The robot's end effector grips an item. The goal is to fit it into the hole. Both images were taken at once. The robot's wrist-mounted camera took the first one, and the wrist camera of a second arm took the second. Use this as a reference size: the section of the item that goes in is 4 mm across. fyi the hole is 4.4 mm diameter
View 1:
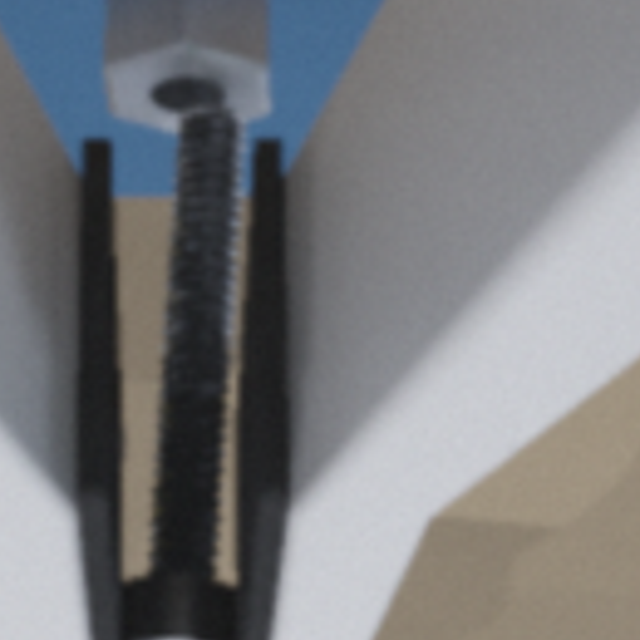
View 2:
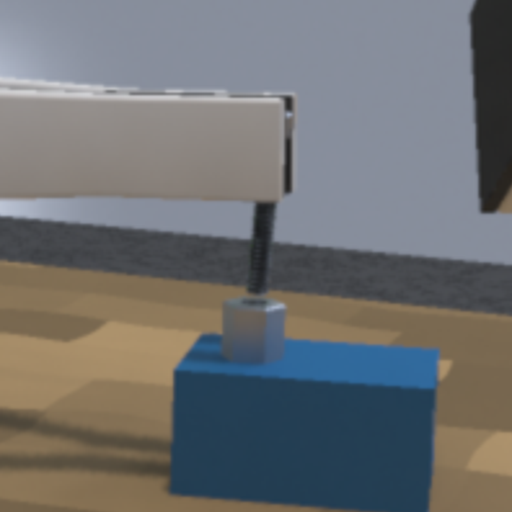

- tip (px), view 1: x=212, y=118
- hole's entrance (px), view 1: x=187, y=95
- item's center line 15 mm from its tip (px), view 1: x=196, y=369
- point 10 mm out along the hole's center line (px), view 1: x=185, y=254
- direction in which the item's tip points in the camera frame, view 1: [0.07, -0.97, 0.22]
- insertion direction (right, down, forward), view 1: [0.02, -0.96, 0.28]
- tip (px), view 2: x=257, y=292
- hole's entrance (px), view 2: x=254, y=302
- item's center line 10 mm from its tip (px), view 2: x=262, y=235
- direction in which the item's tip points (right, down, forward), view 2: [-0.09, 0.98, 0.18]
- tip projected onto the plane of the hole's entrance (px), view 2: x=256, y=300
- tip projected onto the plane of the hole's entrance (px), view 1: x=212, y=97
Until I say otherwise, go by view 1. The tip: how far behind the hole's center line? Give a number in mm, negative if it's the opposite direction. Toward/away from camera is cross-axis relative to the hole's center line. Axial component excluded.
0.2
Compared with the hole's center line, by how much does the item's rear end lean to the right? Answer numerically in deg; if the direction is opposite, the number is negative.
-3
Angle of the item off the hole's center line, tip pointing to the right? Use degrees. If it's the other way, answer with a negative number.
3
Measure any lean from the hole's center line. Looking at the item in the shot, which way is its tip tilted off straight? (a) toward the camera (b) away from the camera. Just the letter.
a
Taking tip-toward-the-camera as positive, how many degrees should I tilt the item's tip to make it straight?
-4 degrees
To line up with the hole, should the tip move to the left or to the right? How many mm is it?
left, 1.4 mm
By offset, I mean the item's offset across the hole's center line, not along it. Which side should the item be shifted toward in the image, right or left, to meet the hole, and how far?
Left, 1.4 mm
